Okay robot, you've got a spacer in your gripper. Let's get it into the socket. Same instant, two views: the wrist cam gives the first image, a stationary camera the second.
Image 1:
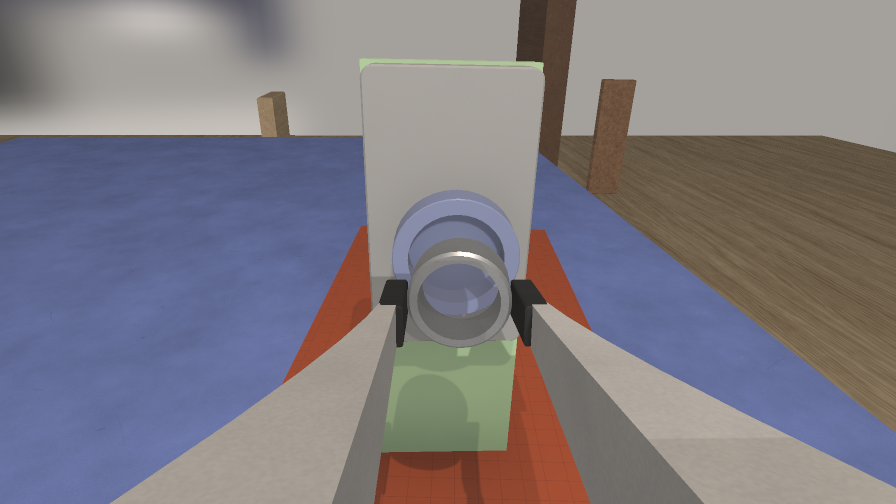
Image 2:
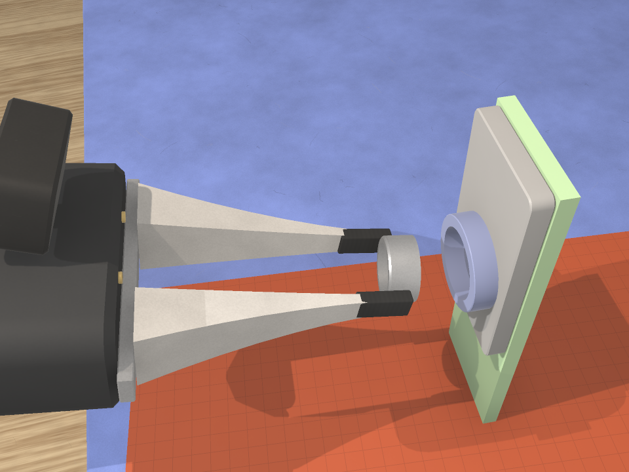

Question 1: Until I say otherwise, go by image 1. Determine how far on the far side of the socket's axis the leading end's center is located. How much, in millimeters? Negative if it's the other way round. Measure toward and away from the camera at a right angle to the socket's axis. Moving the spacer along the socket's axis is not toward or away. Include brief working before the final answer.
Image 1: leading end at (460, 284), socket at (456, 260)
Image 2: leading end at (412, 268), socket at (456, 263)
Let g be the gap along the axis, d the offset away from image 1's camera, and s the offset to the right in image 1
s ≈ 0.3 mm
In image 1 it looks 7.8 mm out along the axis: 0.43 g + 0.9 d = 7.8
In image 2 it looks 20.6 mm out along the axis: 0.96 g + 0.2 d - 0.21 s = 20.6
Solving: g = 21.9 mm, d = -1.8 mm
=> -1.8

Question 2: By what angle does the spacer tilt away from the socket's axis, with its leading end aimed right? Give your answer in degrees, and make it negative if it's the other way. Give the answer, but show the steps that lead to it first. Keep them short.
Leading end at (460, 284)
10 mm back along its center line: (459, 296)
If it were straight, that would be at (462, 299)
The difference has a component of 2.6 px left
At about 3.22 px/mm, that's 2.6 / 3.22 = 0.8 mm
Its back end leans asin(0.8 / 10) = 5° that way, so its leading end points right
=> 5

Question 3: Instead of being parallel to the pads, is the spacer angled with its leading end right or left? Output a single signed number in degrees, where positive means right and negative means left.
5

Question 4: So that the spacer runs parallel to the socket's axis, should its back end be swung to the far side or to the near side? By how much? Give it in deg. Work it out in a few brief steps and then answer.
If it were straight, the spacer would be seen about 28° from end-on
It's seen about 23° from end-on
Its back end leans 28 - 23 = 5° to the near side, so its leading end points to the far side
=> far side, 5°
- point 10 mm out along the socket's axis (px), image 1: (457, 272)
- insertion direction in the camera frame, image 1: [-0.04, -0.41, 0.91]
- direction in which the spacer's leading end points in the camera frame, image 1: [0.05, -0.33, 0.94]
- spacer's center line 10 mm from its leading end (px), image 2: (391, 268)
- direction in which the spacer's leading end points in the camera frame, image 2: [1.00, -0.03, 0.09]
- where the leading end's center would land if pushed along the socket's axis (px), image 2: (456, 260)
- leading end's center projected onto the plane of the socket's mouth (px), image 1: (456, 256)
